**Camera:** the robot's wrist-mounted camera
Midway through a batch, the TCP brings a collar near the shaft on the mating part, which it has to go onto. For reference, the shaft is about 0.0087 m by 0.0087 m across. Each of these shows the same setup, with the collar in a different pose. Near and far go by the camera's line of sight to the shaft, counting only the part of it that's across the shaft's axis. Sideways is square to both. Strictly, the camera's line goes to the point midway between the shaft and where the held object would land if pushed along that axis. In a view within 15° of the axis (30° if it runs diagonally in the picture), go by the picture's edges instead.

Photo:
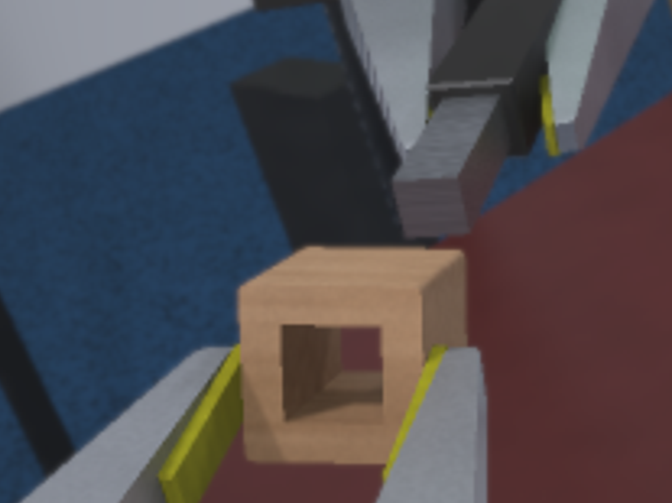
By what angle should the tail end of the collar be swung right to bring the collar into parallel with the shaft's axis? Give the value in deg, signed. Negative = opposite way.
10

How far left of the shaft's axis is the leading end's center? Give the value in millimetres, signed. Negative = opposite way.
-2

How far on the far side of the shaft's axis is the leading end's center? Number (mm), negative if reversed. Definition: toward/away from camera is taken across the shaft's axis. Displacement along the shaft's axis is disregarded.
-2

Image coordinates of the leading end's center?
(385, 328)

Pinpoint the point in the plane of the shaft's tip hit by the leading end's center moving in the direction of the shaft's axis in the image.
(449, 205)

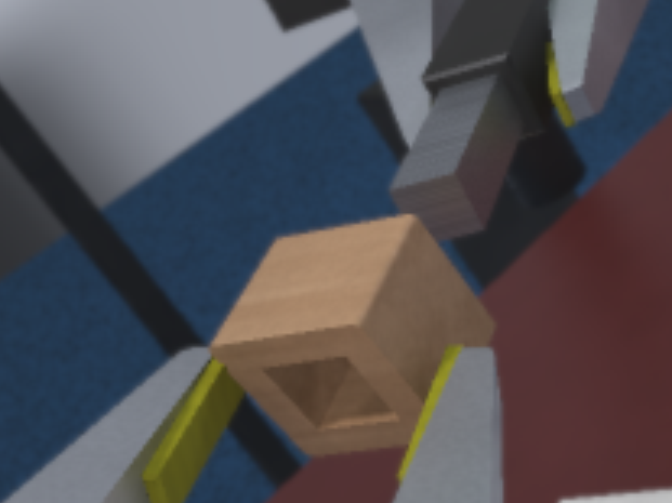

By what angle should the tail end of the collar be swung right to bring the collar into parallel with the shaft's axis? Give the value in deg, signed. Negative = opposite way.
2

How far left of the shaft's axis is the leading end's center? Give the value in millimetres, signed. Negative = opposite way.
2

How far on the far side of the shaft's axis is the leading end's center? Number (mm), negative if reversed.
-1

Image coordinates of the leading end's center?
(388, 282)

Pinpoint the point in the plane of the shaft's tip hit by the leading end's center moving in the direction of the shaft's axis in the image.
(426, 200)

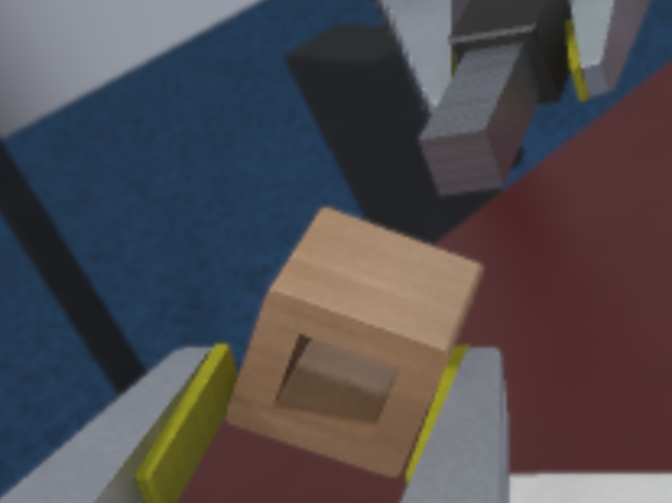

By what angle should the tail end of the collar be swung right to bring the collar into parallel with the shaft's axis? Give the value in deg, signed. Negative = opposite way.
1

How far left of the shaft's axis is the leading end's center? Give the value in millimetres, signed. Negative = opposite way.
2

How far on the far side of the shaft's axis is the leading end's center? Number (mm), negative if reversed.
2

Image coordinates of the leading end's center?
(381, 297)

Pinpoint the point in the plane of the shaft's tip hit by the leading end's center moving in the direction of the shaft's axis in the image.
(442, 171)

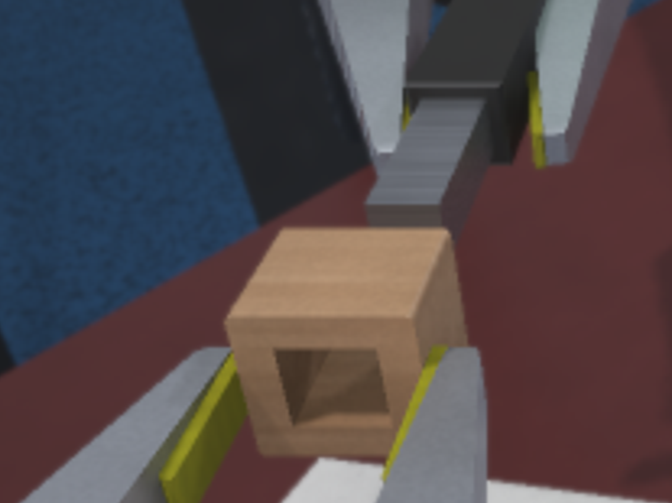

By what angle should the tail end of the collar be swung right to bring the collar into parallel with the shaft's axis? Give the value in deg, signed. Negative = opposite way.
0

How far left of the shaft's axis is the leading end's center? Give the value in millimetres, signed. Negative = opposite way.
0

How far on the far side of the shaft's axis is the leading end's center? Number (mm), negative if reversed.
0

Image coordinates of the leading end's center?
(378, 295)

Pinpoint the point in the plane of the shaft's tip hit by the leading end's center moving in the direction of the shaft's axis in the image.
(407, 234)

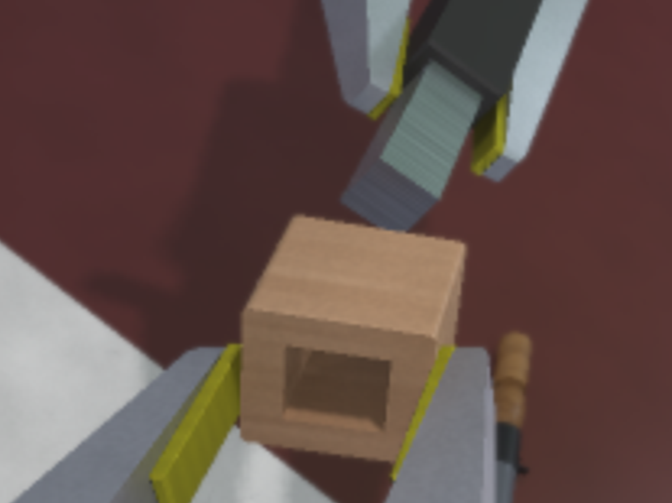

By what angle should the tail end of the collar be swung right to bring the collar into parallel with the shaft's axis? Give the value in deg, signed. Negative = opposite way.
-2

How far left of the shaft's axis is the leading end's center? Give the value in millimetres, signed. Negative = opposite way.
-3

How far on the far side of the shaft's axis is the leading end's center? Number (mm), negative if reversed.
-2

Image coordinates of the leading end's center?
(375, 291)

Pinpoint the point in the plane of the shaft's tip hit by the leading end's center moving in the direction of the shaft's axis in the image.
(417, 197)

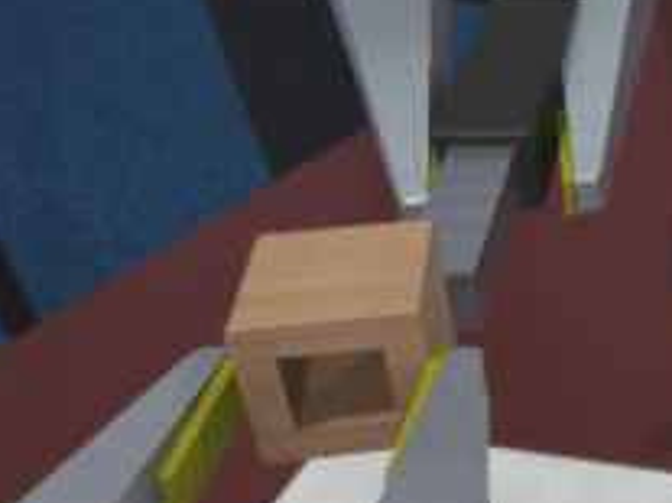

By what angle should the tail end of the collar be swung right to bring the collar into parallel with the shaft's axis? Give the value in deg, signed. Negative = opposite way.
-8

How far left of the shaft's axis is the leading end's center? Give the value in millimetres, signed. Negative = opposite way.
9

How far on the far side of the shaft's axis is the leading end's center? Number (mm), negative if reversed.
-2

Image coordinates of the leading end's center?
(360, 291)

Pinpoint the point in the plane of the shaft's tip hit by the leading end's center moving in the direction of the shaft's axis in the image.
(370, 269)

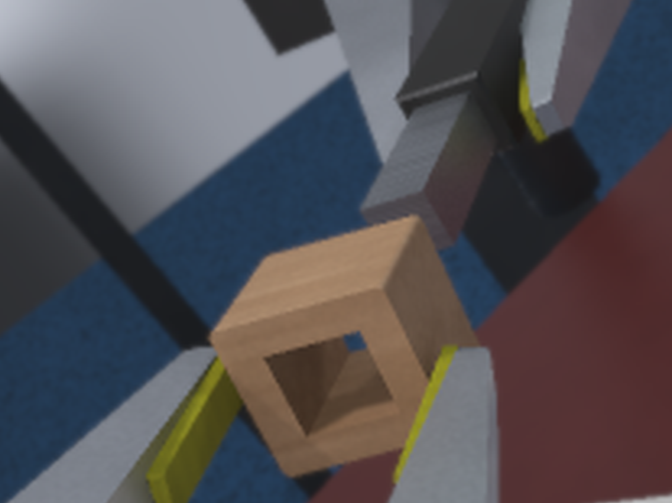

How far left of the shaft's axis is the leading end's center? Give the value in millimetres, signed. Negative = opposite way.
0

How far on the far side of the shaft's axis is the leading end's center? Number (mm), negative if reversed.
-3

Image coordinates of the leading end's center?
(374, 304)

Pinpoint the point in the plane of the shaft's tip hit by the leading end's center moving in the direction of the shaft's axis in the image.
(417, 212)

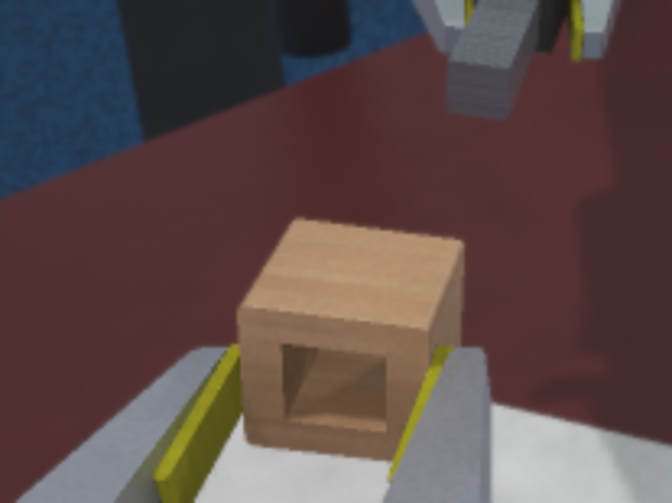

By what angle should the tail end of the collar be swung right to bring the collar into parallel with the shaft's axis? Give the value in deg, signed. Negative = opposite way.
0

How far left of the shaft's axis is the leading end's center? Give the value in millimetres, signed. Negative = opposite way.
0

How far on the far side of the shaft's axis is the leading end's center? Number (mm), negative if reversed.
0

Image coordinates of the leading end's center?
(378, 295)

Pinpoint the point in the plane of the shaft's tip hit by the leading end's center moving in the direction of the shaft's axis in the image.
(475, 89)
